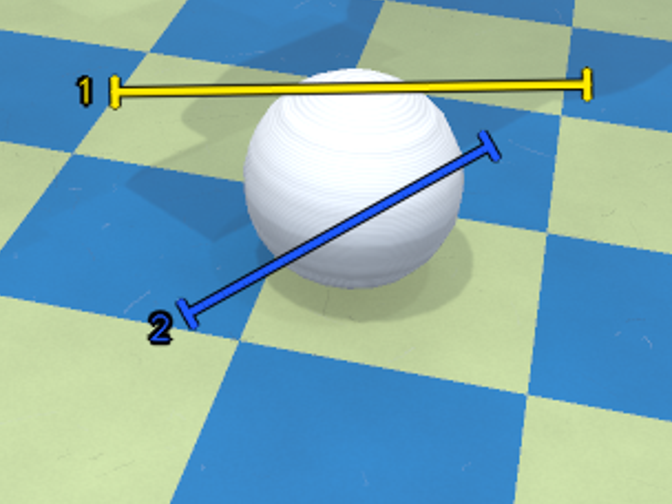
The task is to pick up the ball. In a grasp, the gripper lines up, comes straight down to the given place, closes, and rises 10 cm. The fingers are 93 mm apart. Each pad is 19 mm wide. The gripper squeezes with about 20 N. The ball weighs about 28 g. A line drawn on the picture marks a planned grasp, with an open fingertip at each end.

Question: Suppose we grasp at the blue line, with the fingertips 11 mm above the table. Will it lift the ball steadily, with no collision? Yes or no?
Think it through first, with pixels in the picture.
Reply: Open fingertips: (187, 314) and (489, 146)
Way in: clear.
The fingers overlap it by 33 mm from their tips.
Width at the pads: 43 mm
Once gripped, the pads press on it head-on.
Weight: about 28 g
Center of mass: (353, 178), 1 mm horizontally from the middle of where it's gripped
The pads can hold that.
Answer: Yes
